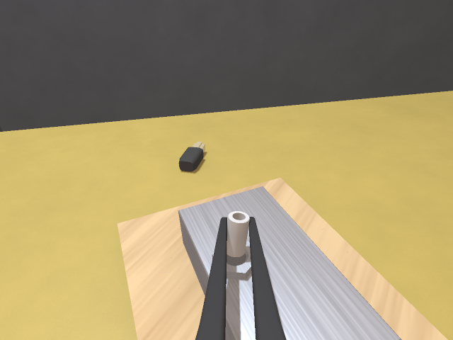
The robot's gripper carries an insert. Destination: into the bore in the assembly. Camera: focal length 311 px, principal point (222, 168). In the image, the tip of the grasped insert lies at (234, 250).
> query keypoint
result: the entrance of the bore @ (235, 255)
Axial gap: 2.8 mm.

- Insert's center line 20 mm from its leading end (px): (238, 216)
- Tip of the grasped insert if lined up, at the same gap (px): (235, 251)
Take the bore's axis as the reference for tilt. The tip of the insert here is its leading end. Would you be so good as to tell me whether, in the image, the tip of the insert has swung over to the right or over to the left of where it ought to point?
It has swung 7.2° over to the left.
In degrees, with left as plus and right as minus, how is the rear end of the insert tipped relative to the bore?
-7.2°
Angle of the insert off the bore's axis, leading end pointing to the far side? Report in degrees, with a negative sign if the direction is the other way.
-8.9
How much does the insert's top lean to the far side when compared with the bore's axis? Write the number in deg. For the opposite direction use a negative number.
8.9
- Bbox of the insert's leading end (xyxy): [224, 244, 245, 257]
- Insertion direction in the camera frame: [0.04, 0.84, 0.54]
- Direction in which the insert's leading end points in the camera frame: [-0.08, 0.91, 0.40]
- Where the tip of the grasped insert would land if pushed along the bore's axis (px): (234, 254)
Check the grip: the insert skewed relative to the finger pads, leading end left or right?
Left
